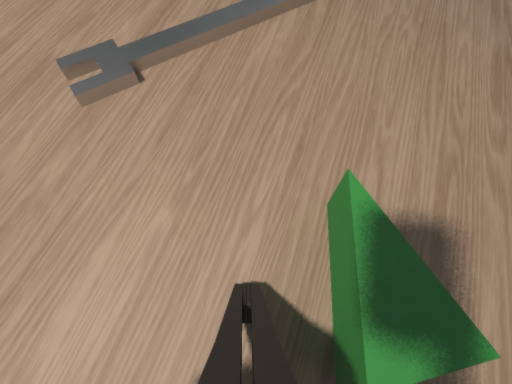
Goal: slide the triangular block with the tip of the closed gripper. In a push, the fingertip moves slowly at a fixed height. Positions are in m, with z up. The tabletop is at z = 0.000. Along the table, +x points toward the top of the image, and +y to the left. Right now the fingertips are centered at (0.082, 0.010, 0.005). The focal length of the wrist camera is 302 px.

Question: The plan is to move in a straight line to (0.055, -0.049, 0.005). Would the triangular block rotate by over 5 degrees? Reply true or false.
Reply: true

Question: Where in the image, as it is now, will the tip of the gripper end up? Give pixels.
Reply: (383, 358)

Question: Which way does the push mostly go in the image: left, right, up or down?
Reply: right

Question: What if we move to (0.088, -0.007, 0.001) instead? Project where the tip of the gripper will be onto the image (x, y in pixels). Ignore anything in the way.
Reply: (283, 281)
